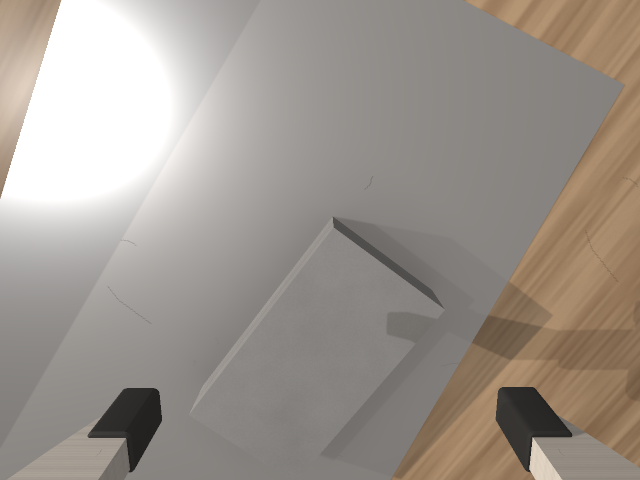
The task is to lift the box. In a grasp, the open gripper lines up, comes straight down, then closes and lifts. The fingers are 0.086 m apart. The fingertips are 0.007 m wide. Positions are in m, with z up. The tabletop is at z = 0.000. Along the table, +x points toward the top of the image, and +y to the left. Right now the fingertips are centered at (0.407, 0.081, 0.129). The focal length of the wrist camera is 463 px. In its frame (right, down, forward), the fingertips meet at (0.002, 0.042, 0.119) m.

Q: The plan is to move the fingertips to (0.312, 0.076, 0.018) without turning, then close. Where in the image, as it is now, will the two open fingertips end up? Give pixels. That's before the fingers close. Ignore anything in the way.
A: (255, 444) and (415, 444)

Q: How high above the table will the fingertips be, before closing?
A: 0.018 m

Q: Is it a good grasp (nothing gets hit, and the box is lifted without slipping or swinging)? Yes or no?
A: No

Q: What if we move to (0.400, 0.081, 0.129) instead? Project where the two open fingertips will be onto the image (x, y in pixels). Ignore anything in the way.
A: (163, 426) and (493, 425)

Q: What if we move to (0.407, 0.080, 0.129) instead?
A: (163, 405) and (498, 404)

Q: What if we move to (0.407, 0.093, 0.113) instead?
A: (136, 373) and (431, 371)
